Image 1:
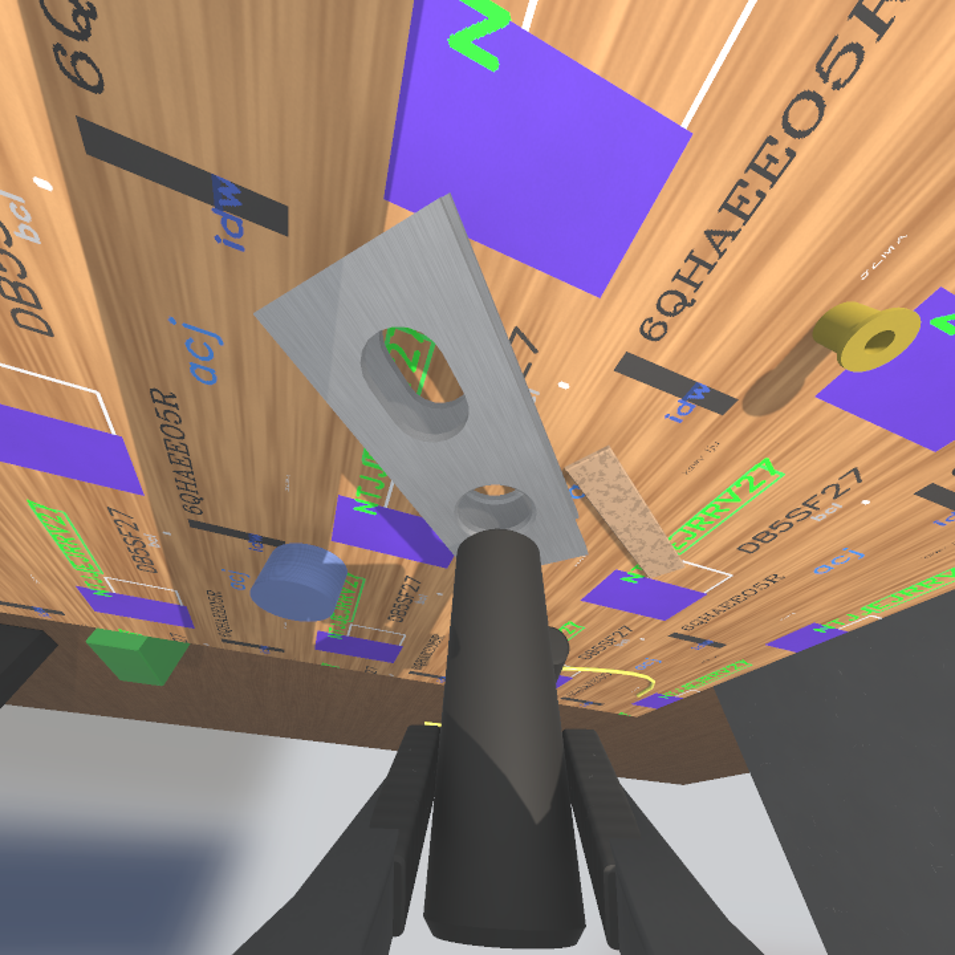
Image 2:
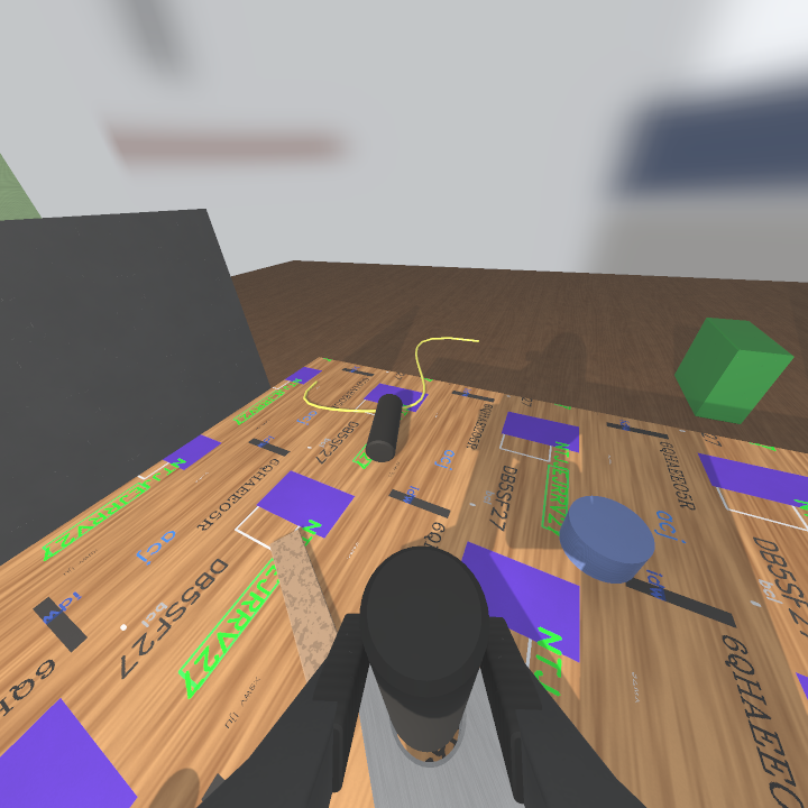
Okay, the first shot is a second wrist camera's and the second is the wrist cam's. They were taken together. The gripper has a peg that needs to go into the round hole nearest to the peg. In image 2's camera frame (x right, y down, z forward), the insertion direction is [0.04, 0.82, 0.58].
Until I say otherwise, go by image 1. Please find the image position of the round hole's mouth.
(494, 514)
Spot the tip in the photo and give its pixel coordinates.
(497, 551)
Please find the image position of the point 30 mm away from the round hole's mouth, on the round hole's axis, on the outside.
(495, 579)
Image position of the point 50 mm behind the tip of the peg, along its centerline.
(500, 707)
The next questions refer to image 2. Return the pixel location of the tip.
(424, 694)
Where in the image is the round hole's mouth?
(427, 706)
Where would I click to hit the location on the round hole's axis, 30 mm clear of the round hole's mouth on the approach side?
(427, 689)
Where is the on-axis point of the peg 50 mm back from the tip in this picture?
(424, 655)
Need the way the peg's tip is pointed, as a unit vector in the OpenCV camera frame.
[0.04, 0.82, 0.58]
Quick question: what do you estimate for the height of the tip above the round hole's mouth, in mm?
18 mm
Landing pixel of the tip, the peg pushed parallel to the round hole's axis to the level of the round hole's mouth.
(424, 704)
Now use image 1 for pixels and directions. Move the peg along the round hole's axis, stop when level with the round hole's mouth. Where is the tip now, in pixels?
(497, 515)
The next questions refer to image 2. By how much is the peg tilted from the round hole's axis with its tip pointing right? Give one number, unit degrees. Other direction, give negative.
0
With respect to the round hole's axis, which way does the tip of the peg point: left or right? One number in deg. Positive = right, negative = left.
0
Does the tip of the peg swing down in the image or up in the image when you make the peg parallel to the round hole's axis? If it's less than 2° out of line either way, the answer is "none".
none
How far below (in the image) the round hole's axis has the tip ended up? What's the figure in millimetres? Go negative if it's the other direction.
-1
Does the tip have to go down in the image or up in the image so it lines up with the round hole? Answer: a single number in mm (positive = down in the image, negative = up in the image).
1
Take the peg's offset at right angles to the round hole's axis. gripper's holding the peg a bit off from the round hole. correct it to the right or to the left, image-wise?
to the right
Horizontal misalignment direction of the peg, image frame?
left
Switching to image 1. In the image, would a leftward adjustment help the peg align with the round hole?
Yes
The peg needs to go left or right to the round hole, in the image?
Left
